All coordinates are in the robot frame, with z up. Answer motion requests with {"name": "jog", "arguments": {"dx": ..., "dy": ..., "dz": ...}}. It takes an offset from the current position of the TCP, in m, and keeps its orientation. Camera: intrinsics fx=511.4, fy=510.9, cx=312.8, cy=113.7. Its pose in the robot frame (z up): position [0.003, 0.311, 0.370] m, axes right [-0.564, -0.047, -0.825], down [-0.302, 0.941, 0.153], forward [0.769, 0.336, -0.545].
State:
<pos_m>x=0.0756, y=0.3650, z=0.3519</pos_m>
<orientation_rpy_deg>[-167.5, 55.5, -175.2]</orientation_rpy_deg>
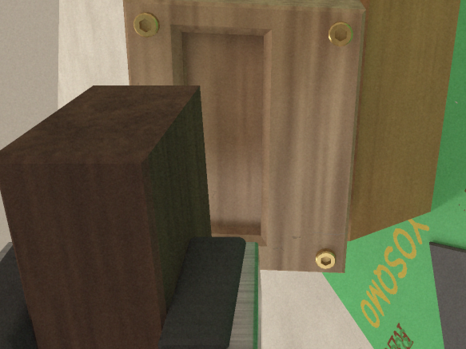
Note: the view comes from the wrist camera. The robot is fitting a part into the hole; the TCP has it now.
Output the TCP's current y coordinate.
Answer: 0.3650 m
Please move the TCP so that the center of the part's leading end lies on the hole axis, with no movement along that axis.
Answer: {"name": "jog", "arguments": {"dx": -0.0035, "dy": -0.0025, "dz": -0.0051}}
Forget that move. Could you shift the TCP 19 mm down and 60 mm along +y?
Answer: {"name": "jog", "arguments": {"dx": 0.0000, "dy": 0.0600, "dz": -0.0190}}
